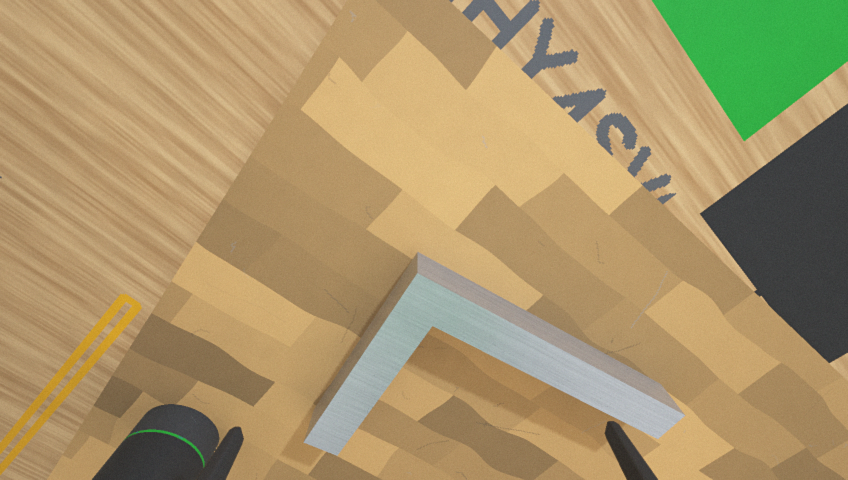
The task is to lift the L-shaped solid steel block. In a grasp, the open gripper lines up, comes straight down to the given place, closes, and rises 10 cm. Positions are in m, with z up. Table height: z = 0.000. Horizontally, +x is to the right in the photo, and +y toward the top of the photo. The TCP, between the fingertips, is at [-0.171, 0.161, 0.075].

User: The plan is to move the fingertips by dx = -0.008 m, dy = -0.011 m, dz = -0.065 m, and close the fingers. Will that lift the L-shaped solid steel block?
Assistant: No
